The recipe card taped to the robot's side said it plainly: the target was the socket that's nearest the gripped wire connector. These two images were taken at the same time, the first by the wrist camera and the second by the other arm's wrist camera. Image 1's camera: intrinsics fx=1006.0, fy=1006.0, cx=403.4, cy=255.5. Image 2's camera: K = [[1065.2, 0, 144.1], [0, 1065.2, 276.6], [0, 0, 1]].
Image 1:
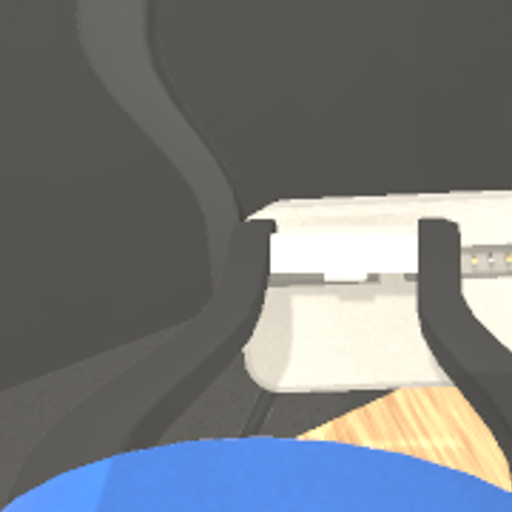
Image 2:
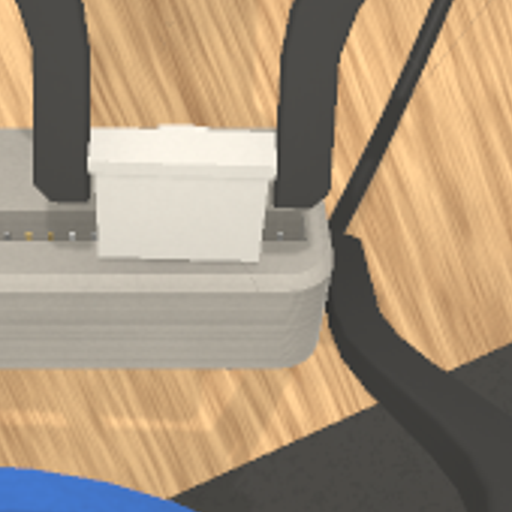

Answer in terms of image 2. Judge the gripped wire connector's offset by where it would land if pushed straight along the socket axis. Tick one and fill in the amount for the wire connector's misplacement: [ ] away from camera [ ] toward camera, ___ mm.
Toward camera, 4.9 mm

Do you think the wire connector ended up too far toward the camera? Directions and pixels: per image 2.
Yes

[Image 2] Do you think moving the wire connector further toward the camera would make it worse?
Yes

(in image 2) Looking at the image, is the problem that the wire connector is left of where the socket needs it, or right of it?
It's left of it.

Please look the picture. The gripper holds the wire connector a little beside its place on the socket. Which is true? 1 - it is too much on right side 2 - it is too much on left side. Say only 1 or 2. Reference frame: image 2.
2

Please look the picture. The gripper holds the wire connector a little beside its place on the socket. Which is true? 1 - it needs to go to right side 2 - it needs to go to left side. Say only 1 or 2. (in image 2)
1

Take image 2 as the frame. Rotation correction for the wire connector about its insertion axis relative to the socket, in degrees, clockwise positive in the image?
-2

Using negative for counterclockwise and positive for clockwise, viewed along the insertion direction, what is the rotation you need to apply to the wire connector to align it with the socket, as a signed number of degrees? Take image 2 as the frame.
-2°

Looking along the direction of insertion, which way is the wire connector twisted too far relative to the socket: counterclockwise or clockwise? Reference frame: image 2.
clockwise
